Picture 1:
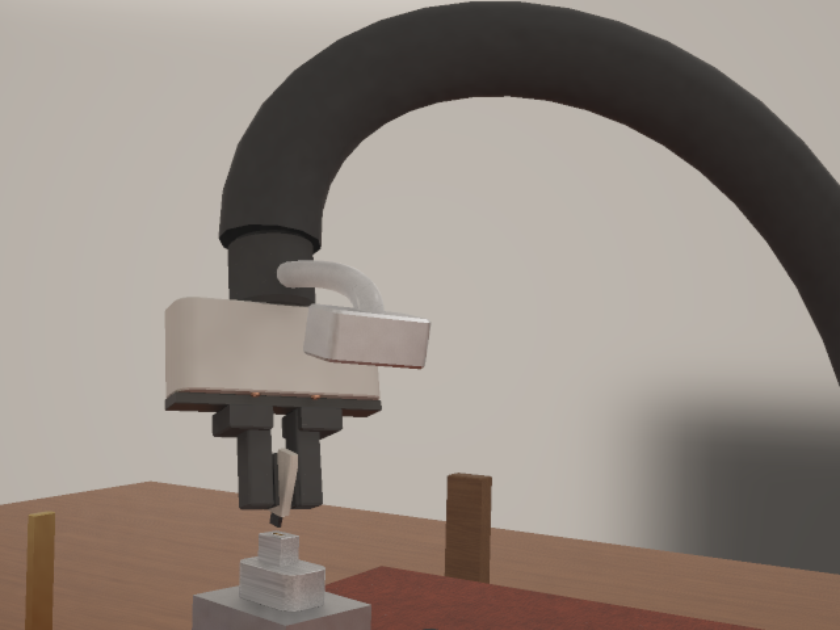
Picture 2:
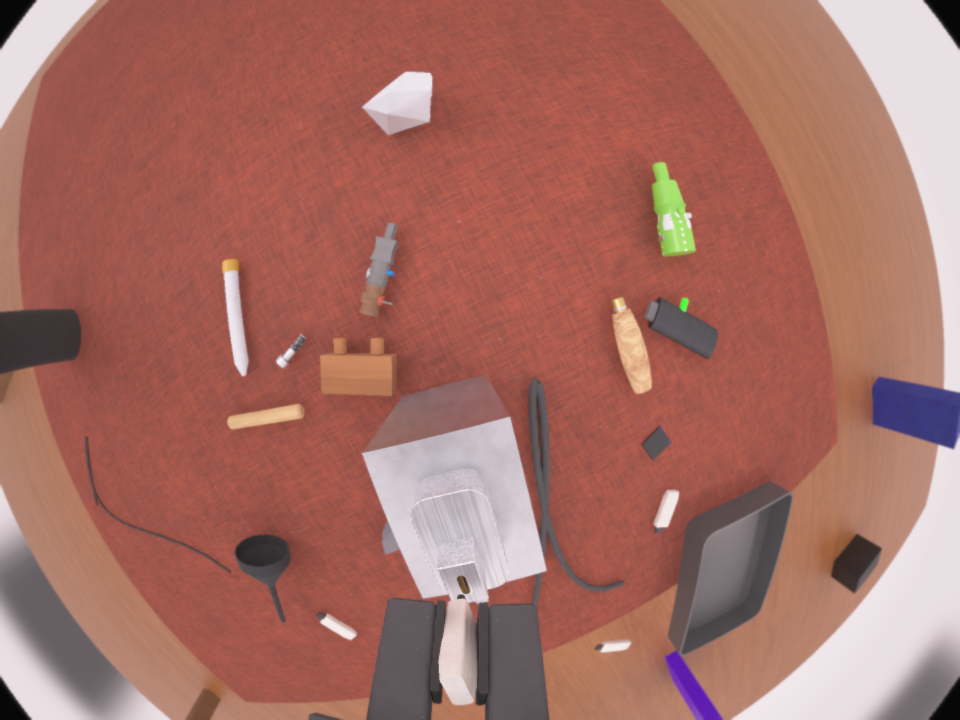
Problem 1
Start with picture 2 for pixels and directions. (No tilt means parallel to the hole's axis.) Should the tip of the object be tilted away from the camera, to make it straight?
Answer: No
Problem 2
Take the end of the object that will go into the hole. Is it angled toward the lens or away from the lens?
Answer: Away from the lens
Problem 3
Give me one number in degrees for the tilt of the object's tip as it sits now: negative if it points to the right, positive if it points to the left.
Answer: -4°
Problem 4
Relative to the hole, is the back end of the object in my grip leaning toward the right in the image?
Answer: No
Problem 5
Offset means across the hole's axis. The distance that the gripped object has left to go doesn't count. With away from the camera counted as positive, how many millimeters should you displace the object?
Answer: -5.2 mm
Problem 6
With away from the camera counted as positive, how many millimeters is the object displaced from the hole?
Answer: 5.2 mm
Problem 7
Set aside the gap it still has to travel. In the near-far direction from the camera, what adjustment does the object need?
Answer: Move it nearer the camera.
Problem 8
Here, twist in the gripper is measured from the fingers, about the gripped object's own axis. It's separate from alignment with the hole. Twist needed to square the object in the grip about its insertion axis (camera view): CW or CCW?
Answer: CW
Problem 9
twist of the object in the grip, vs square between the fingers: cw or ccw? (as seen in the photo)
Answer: ccw
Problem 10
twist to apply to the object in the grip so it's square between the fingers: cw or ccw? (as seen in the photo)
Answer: cw
